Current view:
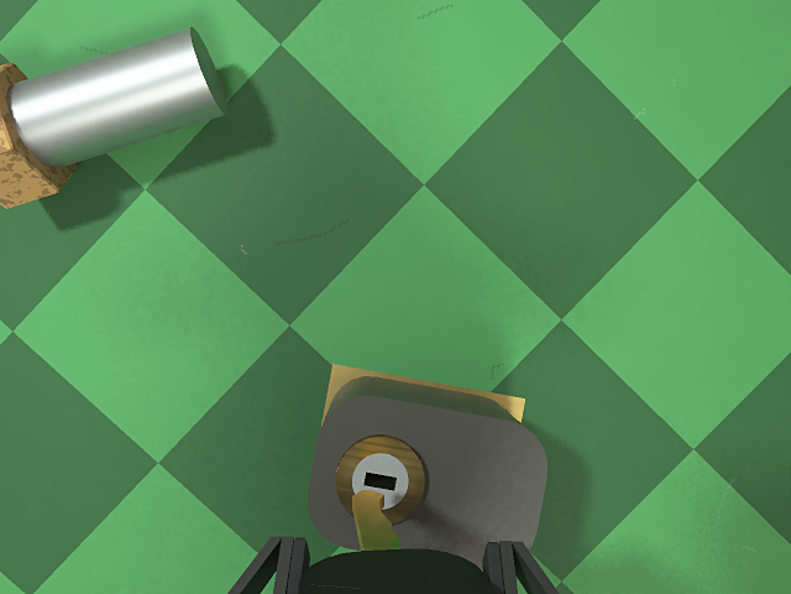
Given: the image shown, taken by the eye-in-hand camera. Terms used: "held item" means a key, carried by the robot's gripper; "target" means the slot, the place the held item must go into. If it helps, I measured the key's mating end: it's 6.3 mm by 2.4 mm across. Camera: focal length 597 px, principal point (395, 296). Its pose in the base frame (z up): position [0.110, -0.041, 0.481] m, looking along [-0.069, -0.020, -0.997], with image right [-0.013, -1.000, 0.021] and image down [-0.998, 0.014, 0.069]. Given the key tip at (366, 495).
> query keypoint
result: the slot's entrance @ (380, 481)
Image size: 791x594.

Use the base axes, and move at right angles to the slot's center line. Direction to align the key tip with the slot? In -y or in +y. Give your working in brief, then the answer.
Move right ≈ 2.8 mm, along [-0.02, -1.00, -0.01]
Move away from the camera ≈ 0.6 mm, along [-1.00, 0.02, 0.07]
y: 2.8 × -1.0 + 0.6 × 0.02 = -2.8 mm
So: -y
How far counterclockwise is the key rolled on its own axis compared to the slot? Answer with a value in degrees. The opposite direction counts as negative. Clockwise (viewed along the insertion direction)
+10
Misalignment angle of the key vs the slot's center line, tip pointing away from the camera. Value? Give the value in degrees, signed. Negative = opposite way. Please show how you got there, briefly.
Tip at (366, 495)
30 mm back along its center line: (387, 566)
If it were straight, that would be at (364, 563)
The difference has a component of 4.8 px away from the camera
At about 6.73 px/mm, that's 4.8 / 6.73 = 0.7 mm
Its back end leans asin(0.7 / 30) = 1° that way, so its tip points towards the camera
So: -1
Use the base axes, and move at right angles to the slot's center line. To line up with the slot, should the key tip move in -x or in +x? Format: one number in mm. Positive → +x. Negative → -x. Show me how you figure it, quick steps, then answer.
Move right ≈ 2.8 mm, along [-0.02, -1.00, -0.01]
Move away from the camera ≈ 0.6 mm, along [-1.00, 0.02, 0.07]
x: 2.8 × -0.02 + 0.6 × -1.0 = -0.7 mm
So: -0.7
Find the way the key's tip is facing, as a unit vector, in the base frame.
[-0.04, 0.13, -0.99]
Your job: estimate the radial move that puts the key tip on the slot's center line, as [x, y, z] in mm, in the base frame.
[-0.6, -2.8, 0.0]
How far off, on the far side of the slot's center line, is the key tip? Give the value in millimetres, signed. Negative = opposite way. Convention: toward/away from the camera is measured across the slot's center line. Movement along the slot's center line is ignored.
-0.6
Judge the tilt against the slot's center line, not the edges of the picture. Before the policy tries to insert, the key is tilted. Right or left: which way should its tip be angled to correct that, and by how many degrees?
Right, 7 degrees
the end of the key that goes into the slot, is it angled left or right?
left
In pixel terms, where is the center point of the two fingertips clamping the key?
(396, 548)
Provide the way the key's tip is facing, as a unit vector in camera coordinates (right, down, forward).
[-0.15, -0.02, 0.99]
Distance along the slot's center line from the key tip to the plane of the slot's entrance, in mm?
11.1 mm
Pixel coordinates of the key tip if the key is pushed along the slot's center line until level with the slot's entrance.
(367, 478)
